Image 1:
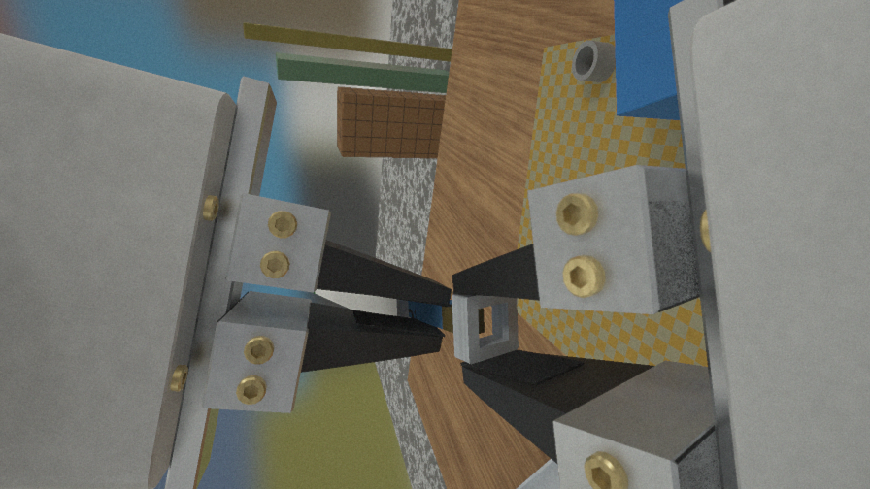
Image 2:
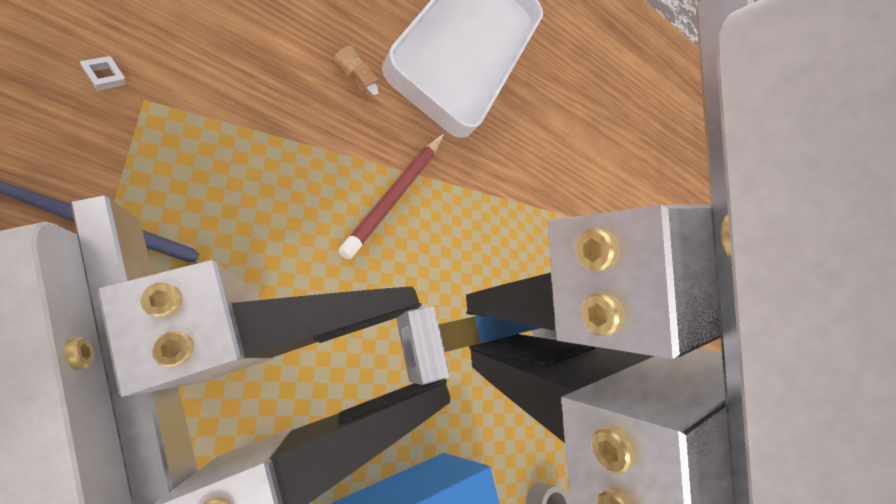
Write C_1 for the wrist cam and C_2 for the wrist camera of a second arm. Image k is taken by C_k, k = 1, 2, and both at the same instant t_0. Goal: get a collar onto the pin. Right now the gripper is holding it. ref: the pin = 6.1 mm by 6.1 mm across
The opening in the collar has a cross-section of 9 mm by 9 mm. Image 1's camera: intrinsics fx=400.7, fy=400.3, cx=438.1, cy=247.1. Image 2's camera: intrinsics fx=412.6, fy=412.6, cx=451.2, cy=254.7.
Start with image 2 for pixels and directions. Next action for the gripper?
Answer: It's lined up and straight, so push it straight on.

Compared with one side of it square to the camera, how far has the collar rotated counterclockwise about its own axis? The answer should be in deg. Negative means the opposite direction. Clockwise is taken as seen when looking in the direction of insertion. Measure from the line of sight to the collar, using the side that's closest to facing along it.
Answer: 0

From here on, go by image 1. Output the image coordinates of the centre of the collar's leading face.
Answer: (477, 320)

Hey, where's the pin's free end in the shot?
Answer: (474, 322)

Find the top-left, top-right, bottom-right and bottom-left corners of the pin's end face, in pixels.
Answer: (464, 312), (483, 308), (484, 332), (465, 337)

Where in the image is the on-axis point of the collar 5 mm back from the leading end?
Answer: (491, 324)

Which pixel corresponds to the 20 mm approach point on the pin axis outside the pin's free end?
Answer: (538, 342)

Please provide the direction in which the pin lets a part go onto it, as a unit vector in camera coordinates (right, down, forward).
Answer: [-0.56, -0.04, 0.83]

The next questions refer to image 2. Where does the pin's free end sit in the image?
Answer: (434, 339)

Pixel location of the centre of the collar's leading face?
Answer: (433, 342)

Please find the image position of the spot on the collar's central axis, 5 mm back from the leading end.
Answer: (411, 347)

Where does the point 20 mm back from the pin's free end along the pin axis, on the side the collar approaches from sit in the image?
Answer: (342, 361)

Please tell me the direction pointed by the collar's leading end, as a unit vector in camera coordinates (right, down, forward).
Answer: [0.93, -0.16, 0.33]

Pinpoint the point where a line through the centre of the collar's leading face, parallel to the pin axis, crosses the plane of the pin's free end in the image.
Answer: (434, 342)

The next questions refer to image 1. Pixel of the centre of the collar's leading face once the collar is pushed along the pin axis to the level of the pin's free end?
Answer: (477, 319)

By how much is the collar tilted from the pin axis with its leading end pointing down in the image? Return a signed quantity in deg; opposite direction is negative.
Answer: 0

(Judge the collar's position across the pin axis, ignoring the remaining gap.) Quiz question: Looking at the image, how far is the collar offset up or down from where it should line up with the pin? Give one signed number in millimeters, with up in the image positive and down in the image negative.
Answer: +1 mm

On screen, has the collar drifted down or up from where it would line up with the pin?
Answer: Up

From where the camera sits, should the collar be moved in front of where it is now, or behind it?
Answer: in front

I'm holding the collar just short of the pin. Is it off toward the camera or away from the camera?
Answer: It's off away from the camera.
